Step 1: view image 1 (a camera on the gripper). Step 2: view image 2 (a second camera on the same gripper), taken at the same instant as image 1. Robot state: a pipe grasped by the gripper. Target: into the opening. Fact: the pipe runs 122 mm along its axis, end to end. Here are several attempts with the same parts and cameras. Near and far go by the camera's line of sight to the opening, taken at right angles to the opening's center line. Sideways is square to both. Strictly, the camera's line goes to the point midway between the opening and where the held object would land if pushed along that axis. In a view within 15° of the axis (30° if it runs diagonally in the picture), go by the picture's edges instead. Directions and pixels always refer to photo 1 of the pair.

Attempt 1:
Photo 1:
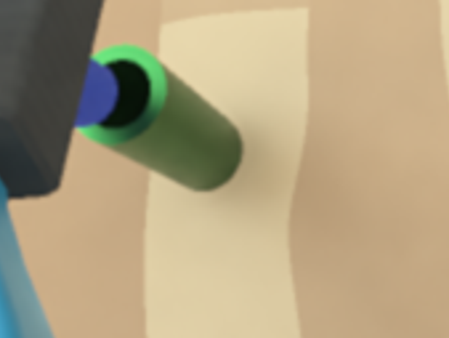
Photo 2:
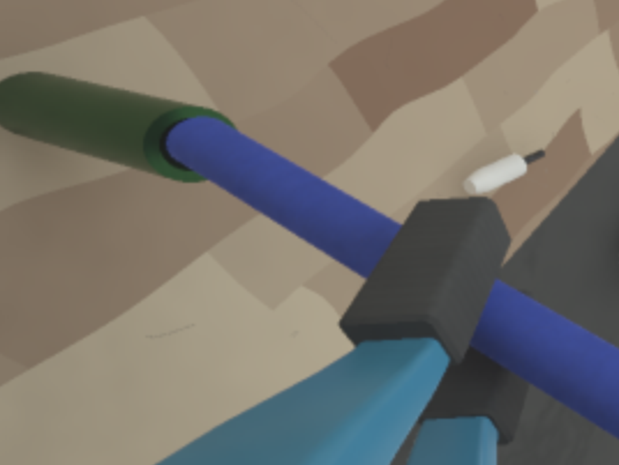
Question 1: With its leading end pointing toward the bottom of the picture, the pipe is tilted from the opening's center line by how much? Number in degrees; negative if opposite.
-7
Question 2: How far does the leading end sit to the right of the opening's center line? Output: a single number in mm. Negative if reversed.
-2.6
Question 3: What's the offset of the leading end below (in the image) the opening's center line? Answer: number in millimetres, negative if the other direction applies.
1.3
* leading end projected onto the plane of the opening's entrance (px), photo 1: (98, 102)

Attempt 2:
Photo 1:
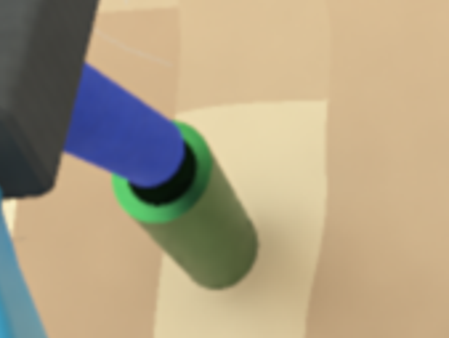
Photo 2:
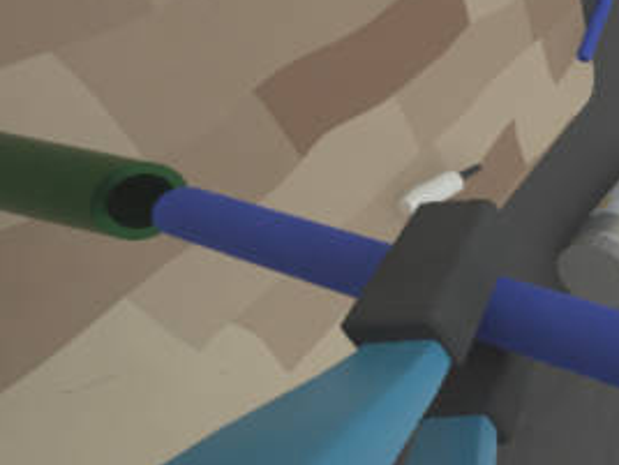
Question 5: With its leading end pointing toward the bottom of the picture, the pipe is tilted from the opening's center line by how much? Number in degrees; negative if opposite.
-7
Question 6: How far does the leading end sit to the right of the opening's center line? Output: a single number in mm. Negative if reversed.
0.4
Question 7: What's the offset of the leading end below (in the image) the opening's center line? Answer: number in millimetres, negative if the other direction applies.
0.0
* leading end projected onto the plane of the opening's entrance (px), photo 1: (164, 169)

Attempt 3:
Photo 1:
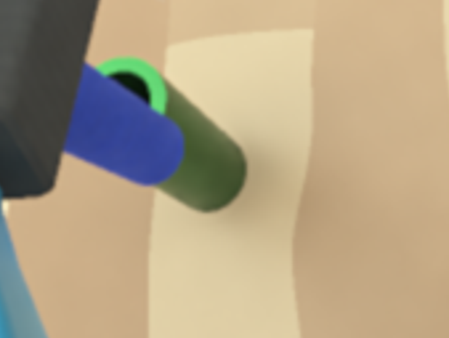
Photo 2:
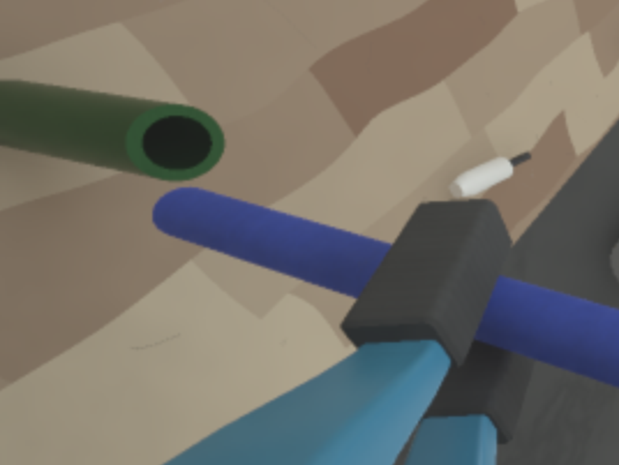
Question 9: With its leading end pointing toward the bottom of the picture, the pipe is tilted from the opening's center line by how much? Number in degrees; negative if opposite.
-3
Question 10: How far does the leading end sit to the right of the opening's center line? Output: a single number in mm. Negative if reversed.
8.6
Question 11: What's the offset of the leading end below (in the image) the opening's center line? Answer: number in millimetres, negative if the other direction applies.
8.3
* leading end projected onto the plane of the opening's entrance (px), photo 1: (167, 161)

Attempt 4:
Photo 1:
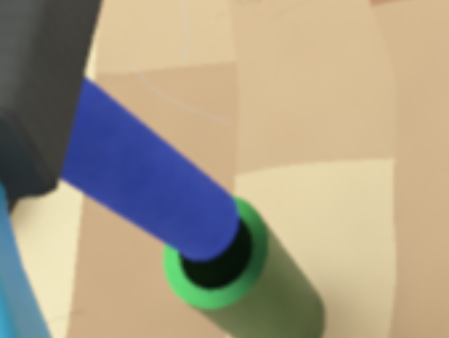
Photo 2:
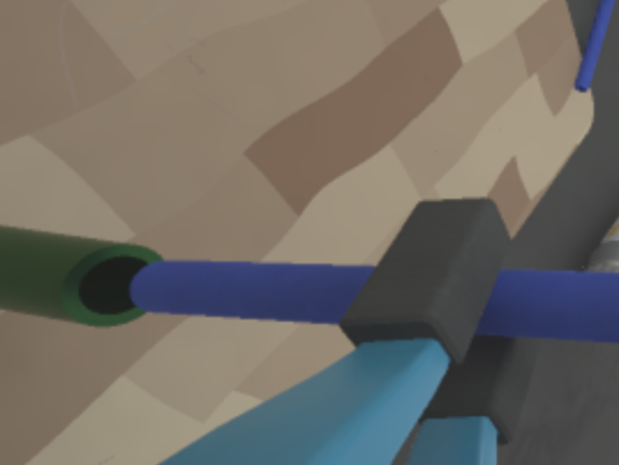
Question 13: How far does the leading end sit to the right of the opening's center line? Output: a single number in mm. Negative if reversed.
0.3
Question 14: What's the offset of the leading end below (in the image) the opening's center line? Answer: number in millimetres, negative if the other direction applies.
-1.5
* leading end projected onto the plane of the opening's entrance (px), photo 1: (219, 237)

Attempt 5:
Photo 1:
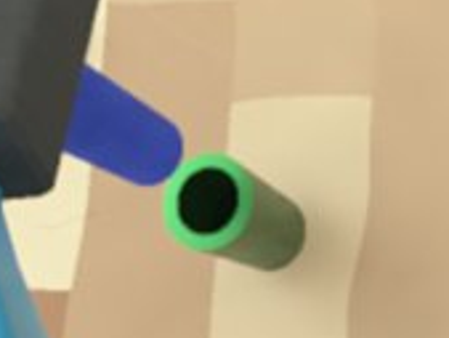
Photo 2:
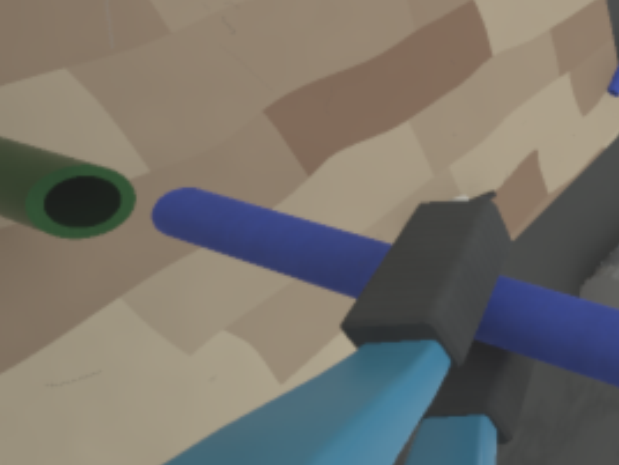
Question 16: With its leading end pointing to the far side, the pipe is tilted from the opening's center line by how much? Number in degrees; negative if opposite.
0
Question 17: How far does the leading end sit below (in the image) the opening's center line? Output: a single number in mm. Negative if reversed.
-2.3
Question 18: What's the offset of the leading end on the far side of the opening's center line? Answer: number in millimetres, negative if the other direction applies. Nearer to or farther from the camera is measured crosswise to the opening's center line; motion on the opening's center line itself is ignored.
2.9
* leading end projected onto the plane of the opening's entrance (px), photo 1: (199, 178)
